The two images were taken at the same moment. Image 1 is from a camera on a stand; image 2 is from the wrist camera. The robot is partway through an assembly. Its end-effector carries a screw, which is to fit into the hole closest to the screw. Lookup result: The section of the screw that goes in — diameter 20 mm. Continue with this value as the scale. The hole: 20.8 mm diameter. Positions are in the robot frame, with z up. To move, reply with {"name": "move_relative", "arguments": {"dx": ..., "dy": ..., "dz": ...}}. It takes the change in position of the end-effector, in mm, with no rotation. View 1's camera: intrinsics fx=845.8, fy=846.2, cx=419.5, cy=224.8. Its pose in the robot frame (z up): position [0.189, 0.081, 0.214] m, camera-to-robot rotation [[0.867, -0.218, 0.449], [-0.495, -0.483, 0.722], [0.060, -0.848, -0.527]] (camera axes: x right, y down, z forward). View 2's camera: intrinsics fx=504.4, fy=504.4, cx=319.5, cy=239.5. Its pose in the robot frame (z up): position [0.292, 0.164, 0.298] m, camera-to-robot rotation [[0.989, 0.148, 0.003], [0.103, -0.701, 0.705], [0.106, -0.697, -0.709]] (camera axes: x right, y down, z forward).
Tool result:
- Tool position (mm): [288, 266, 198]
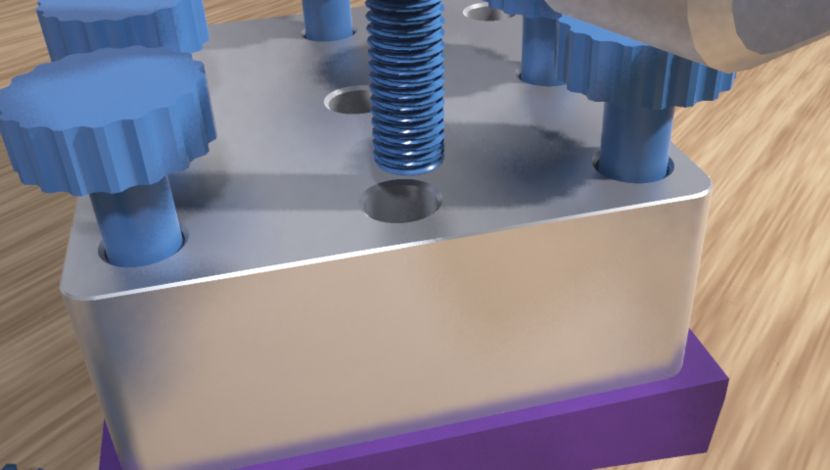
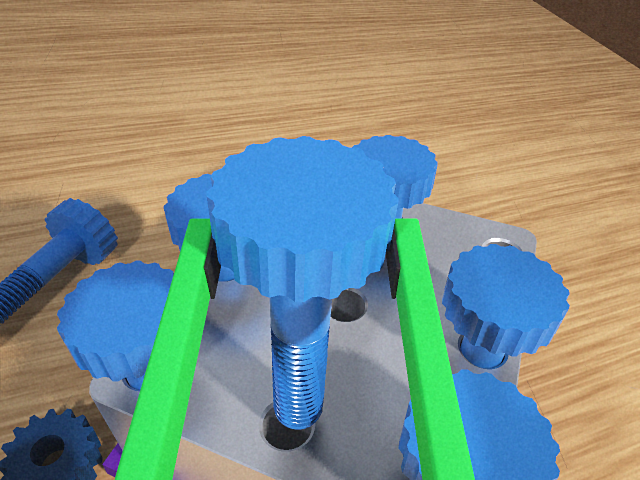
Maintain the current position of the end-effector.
{"name": "move_relative", "arguments": {"dx": 0, "dy": 0, "dz": 0}}

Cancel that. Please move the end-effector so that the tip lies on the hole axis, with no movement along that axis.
{"name": "move_relative", "arguments": {"dx": -5, "dy": -2, "dz": 0}}
